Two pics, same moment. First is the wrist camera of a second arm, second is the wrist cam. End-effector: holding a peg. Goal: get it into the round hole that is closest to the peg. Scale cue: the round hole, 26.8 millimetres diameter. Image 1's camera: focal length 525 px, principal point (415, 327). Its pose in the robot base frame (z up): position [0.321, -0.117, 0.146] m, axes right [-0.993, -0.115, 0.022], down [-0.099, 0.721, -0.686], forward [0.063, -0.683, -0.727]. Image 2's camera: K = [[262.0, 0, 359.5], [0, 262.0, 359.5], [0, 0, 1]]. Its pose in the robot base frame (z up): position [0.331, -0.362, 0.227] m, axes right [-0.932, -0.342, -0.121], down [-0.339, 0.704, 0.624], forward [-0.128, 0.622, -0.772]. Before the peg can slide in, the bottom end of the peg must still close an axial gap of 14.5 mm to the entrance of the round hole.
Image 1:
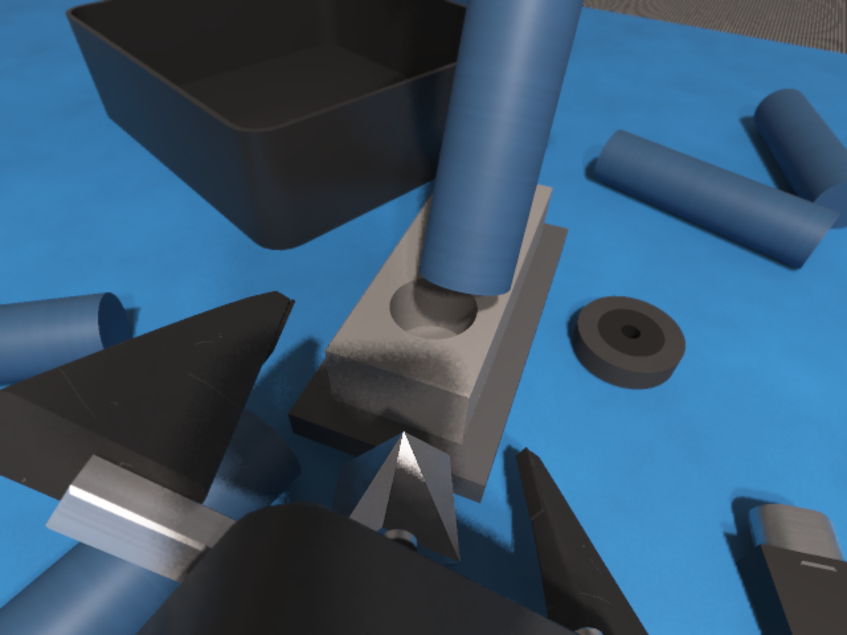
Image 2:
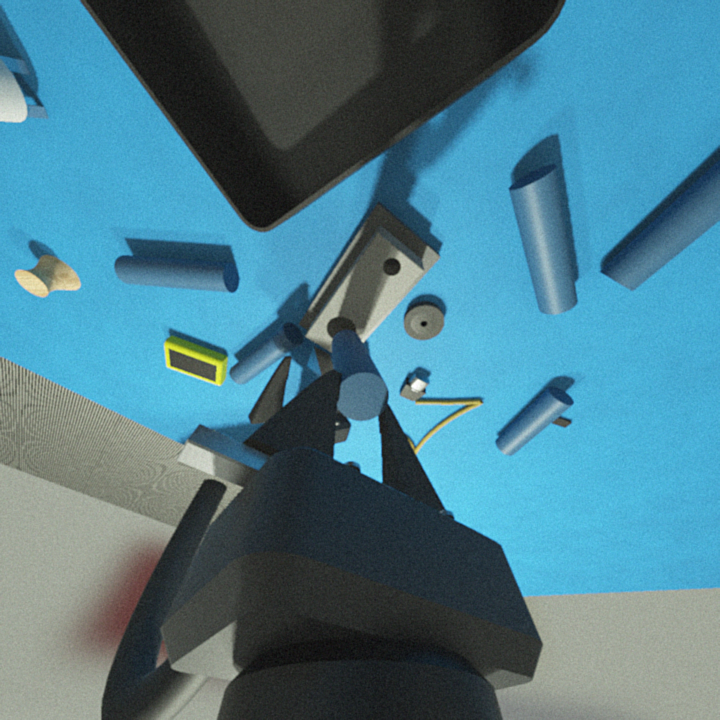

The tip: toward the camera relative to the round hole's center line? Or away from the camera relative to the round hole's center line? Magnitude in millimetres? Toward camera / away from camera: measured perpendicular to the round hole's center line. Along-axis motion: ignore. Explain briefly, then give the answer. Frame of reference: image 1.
Image 1: tip at (464, 278), round hole at (433, 306)
Image 2: tip at (346, 344), round hole at (341, 329)
Let g be the gap along the axis, d the offset away from image 1's camera, and s the offset to the right in image 1
s ≈ 8.3 mm
In image 1 it looks 8.4 mm out along the axis: 0.72 g + 0.7 d - 0.03 s = 8.4
In image 2 it looks 10.5 mm out along the axis: 0.56 g - 0.83 d + 0.03 s = 10.5
Solving: g = 14.5 mm, d = -2.6 mm
Answer: Toward, 2.6 mm
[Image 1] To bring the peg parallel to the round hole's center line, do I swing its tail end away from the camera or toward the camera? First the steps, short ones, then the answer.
If it were straight, the peg would be seen about 49° from end-on
It's seen about 74° from end-on
Its tail end leans 74 - 49 = 25° away from the camera, so its tip points toward the camera
Answer: Toward
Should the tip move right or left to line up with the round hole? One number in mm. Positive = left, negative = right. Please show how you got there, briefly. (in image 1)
Tip at (464, 278), round hole at (433, 306)
Gap along the axis ≈ 14.5 mm
Pushed straight in, it lands at (460, 315)
Its miss has a component of 27.5 px right
Scale that way ≈ 3.32 px/mm
Offset = 27.5 / 3.32 = 8.3 mm
Answer: 8.3
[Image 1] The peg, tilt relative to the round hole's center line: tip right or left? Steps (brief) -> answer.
Tip at (464, 278)
50 mm back along its center line: (506, 84)
If it were straight, that would be at (486, 99)
The difference has a component of 23.4 px right
At about 4.44 px/mm, that's 23.4 / 4.44 = 5.3 mm
Its tail end leans asin(5.3 / 50) = 6° that way, so its tip points left
Answer: Left
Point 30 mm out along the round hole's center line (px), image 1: (438, 224)
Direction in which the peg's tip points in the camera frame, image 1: [-0.17, 0.91, 0.38]
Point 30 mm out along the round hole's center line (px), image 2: (334, 350)
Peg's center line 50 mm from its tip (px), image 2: (352, 363)
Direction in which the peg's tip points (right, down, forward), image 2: [-0.13, -0.31, 0.94]
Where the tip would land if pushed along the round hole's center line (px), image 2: (349, 335)
